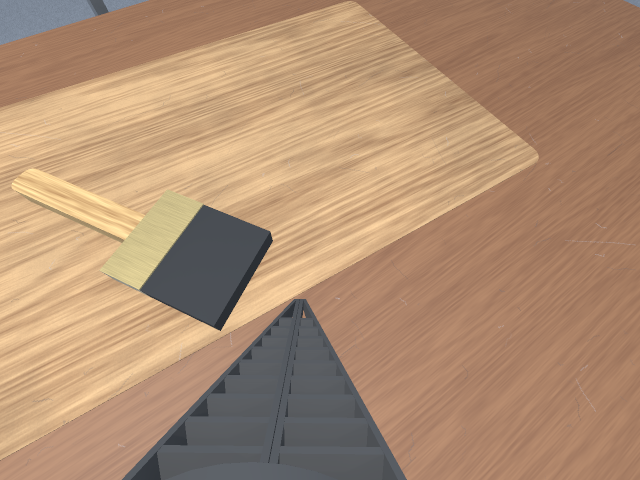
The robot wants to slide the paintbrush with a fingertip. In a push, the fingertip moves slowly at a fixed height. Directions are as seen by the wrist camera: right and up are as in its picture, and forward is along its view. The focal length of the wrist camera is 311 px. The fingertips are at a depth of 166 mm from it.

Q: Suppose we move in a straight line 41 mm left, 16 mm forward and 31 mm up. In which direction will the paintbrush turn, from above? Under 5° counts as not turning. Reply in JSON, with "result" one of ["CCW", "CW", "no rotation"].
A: {"result": "CCW"}
